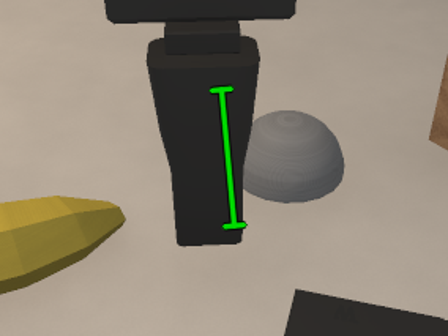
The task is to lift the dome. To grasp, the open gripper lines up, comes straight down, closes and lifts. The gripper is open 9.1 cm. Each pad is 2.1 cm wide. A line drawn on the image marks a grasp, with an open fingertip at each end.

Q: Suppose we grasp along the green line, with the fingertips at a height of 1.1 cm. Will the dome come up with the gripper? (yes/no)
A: no
